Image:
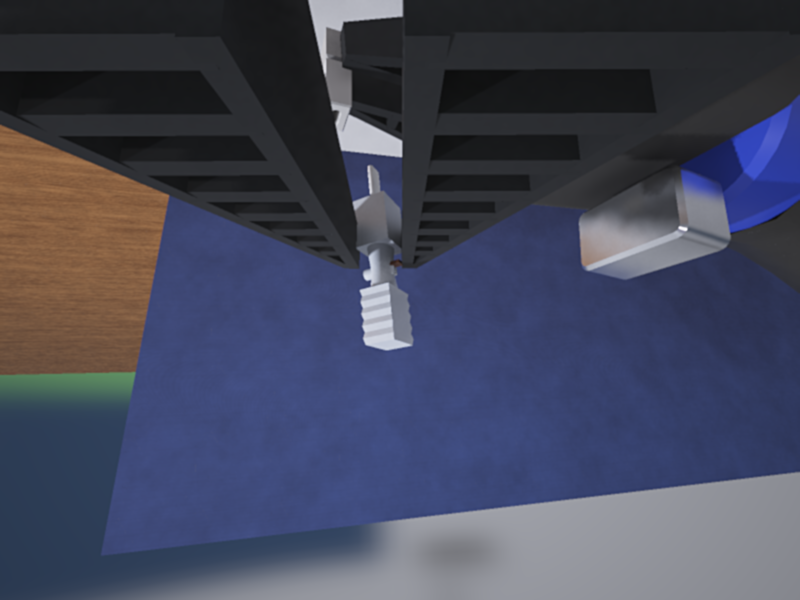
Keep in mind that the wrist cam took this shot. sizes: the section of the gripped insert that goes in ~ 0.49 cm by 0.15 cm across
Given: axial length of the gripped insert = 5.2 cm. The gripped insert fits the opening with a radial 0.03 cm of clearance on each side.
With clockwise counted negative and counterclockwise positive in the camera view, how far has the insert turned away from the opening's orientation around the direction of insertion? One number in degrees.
+45°
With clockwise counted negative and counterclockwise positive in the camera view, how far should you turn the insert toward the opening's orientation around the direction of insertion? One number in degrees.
-45°
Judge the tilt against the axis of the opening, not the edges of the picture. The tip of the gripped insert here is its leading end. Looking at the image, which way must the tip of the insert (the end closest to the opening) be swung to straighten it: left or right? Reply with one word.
right
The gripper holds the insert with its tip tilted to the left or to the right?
The tip is tilted to the left.
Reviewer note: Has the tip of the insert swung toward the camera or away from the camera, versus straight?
The tip has swung 5° away from the camera.
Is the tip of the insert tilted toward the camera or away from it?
away
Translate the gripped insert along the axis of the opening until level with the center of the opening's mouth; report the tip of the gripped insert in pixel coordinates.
(372, 149)
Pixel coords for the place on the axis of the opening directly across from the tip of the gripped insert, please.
(334, 140)
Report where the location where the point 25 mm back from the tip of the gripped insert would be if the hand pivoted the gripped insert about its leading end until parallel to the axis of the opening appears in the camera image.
(375, 250)
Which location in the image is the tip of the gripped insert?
(373, 169)
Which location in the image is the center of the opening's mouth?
(334, 117)
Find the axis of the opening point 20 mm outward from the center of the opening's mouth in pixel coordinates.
(334, 187)
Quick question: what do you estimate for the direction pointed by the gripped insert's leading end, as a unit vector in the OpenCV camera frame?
[-0.10, -0.95, 0.30]
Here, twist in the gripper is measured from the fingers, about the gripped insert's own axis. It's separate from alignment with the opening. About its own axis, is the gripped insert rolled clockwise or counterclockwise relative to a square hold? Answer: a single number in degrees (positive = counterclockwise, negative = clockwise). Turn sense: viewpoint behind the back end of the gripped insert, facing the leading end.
+25
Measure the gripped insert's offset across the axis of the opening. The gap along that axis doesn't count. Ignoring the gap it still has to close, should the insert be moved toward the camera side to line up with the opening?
Yes
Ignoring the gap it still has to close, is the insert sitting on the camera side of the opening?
No
